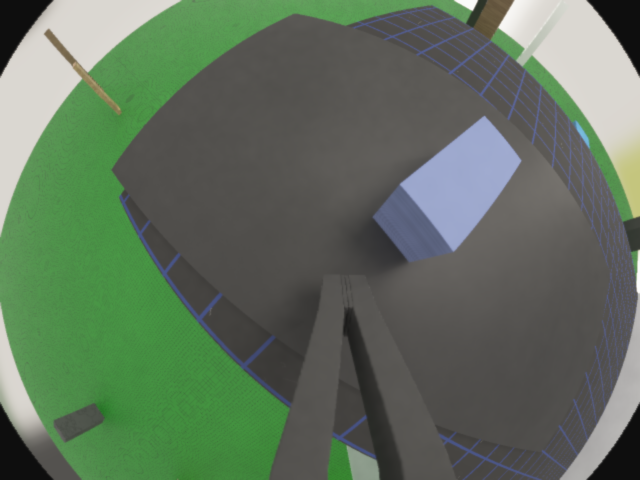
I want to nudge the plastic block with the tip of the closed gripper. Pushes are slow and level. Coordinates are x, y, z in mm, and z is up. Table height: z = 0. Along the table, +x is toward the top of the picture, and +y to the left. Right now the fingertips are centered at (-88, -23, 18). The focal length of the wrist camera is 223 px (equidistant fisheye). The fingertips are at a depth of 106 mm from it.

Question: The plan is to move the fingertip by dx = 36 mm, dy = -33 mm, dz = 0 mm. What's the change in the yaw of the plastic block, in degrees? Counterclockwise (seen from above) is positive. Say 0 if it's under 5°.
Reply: 0

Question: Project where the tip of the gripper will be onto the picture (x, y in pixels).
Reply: (402, 219)
